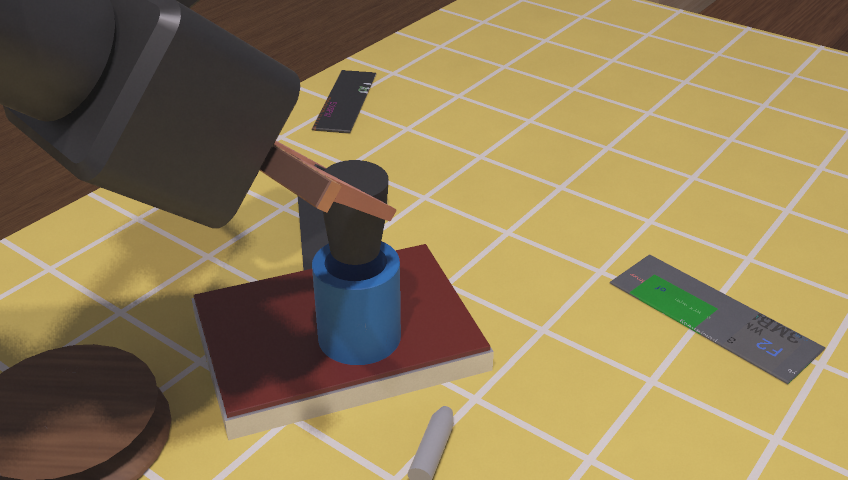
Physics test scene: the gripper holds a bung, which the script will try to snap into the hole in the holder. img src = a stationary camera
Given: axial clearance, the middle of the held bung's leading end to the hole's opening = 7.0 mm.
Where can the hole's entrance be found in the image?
(355, 261)
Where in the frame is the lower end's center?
(355, 248)
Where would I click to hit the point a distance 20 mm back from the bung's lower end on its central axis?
(354, 211)
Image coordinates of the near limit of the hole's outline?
(356, 281)
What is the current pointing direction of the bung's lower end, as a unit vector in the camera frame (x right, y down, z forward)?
[-0.04, 0.78, 0.62]
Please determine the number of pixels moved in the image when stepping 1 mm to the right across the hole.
2.3
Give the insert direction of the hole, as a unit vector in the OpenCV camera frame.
[0.00, 0.81, 0.59]
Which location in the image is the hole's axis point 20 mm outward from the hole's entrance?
(354, 223)
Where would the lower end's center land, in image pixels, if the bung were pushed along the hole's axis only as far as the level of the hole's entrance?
(355, 261)
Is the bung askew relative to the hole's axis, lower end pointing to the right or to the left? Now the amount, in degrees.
Left, 2°
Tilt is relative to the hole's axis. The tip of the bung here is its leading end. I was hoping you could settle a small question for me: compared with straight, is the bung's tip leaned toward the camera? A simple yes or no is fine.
No
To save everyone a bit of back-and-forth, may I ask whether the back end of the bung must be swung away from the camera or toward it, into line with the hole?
Away
